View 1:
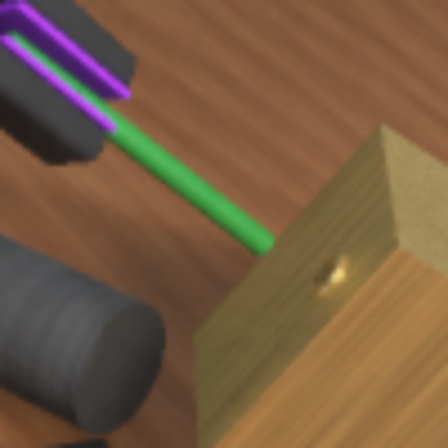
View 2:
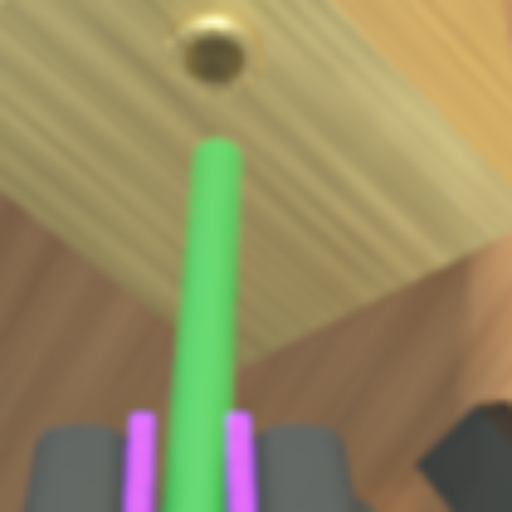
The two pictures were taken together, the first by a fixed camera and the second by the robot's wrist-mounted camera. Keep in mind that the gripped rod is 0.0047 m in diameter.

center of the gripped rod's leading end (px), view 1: [264, 245]
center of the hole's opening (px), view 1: [324, 272]
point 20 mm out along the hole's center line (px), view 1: [232, 214]
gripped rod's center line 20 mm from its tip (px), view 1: [183, 181]
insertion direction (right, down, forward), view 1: [0.82, 0.53, 0.22]
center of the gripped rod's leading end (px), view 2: [217, 160]
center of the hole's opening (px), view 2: [214, 60]
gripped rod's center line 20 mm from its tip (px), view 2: [208, 298]
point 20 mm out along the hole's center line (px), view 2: [209, 209]
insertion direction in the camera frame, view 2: [0.03, -0.67, 0.75]
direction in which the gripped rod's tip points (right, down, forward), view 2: [0.05, -0.53, 0.85]
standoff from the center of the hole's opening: 11 mm
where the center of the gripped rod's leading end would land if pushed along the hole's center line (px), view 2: [219, 80]
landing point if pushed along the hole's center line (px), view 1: [316, 277]
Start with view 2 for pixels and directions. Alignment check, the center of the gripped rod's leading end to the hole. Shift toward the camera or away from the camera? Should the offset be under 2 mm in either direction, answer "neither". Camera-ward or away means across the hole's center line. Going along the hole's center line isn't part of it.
toward
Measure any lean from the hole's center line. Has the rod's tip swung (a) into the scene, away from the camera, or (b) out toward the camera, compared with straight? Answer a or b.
a
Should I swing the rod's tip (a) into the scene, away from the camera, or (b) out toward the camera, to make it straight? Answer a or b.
b
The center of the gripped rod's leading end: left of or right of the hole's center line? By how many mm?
right, 1 mm
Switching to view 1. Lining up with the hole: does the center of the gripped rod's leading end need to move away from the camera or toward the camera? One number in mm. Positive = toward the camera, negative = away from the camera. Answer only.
2
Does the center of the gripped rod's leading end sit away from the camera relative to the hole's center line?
yes
